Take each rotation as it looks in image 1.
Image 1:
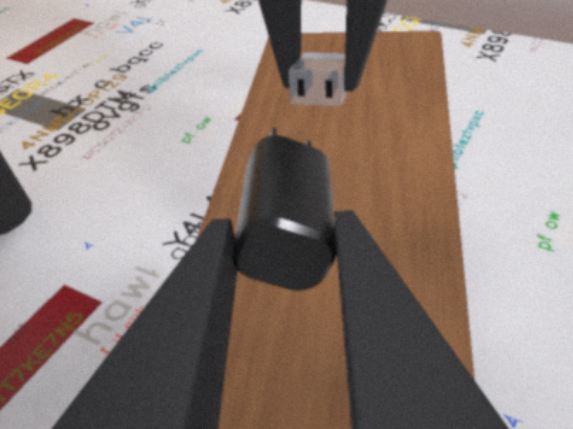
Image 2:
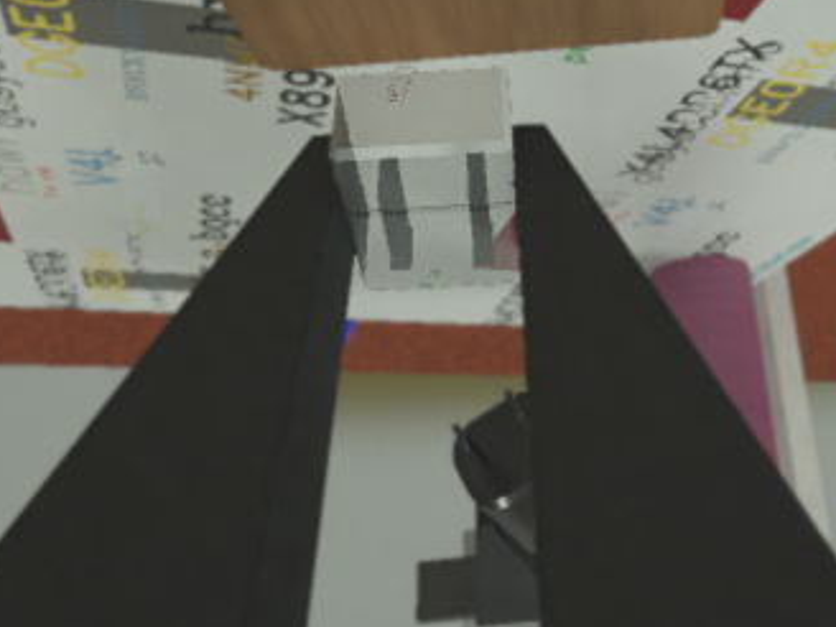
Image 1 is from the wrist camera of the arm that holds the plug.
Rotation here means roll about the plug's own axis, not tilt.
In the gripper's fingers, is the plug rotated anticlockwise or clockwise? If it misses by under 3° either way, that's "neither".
clockwise

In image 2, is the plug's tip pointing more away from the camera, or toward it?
toward
